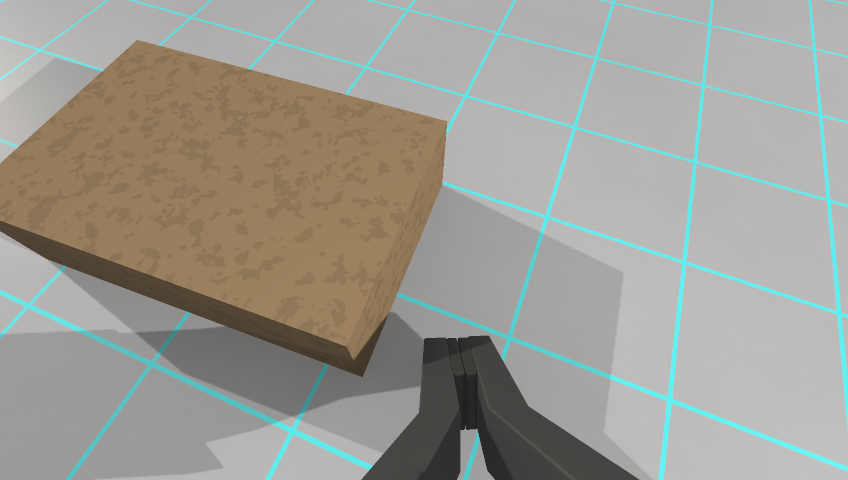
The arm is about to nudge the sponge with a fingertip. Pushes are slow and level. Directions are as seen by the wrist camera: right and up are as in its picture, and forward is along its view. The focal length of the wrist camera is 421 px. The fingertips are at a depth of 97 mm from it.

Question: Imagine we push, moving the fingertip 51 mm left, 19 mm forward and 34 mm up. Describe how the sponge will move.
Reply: It slides along with almost no turn.

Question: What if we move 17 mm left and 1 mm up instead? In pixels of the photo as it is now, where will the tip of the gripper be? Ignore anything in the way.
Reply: (384, 360)

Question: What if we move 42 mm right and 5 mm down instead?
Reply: (641, 385)
